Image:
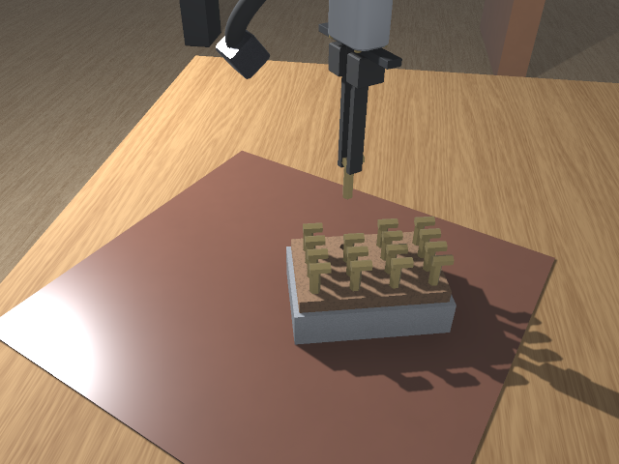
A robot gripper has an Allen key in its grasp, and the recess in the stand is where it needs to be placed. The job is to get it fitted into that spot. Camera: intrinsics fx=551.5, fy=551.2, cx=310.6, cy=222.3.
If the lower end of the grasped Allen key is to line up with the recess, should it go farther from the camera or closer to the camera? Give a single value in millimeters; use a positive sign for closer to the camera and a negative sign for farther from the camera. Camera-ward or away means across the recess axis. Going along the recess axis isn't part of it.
2.2
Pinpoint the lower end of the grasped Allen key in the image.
(347, 196)
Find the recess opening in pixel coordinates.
(344, 246)
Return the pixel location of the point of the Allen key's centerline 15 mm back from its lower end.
(348, 182)
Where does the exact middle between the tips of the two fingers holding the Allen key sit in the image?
(349, 169)
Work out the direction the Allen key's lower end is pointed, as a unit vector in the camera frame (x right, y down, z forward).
[-0.01, 0.79, 0.61]
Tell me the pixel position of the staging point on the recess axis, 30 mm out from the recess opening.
(346, 221)
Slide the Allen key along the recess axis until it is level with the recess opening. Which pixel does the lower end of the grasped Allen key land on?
(344, 245)
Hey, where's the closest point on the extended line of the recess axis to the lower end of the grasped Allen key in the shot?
(347, 198)
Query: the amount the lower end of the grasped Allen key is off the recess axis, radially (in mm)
2.3
